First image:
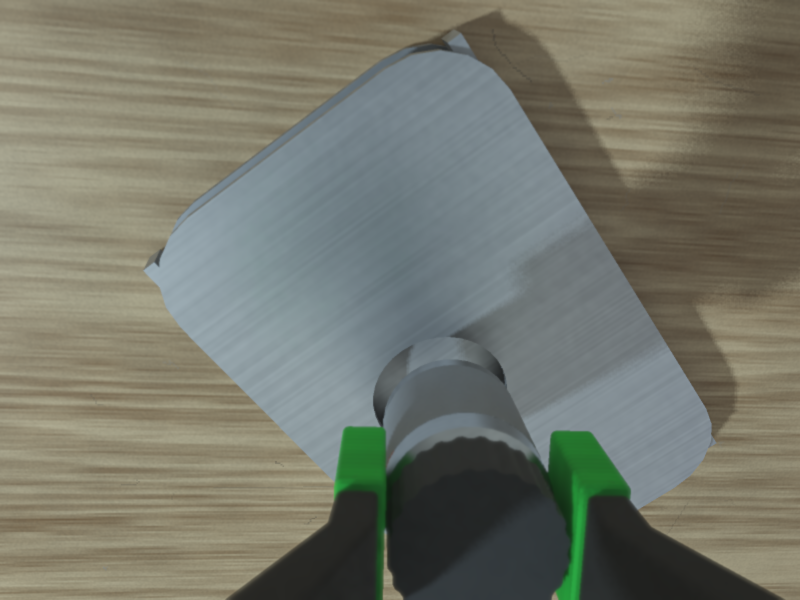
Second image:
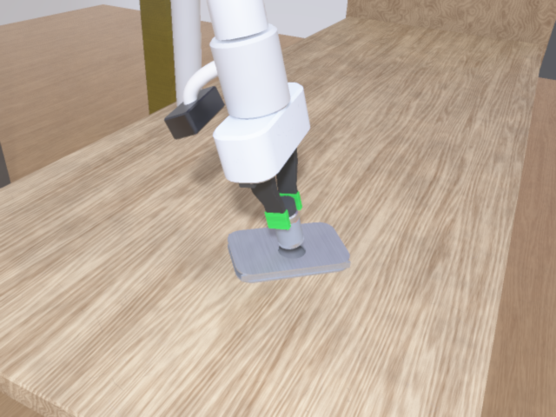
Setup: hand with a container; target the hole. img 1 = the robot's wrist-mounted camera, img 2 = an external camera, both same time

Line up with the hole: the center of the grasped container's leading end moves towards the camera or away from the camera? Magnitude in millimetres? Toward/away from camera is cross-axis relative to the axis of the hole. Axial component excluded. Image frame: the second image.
0 mm

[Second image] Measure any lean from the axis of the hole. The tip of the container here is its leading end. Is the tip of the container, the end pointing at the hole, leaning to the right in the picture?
Yes

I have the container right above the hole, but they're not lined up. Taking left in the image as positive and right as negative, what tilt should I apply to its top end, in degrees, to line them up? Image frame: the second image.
-14°

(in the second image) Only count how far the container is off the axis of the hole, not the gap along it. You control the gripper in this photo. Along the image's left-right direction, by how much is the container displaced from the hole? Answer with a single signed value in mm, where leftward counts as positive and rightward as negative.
+1 mm

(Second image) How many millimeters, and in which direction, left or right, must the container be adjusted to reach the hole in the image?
1 mm, right

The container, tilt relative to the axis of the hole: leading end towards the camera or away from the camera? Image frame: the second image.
Away

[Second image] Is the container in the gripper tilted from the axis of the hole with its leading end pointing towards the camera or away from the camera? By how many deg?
Away, 2°
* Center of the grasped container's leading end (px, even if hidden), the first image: (449, 419)
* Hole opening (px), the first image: (440, 397)
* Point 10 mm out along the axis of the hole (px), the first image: (448, 421)
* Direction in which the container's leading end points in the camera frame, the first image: [-0.01, -0.21, 0.98]
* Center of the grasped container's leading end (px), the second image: (291, 242)
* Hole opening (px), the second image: (291, 250)
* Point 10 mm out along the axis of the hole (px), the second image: (292, 242)
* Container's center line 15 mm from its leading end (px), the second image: (289, 231)
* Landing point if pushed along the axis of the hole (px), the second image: (291, 249)
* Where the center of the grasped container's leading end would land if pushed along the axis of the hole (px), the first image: (440, 393)
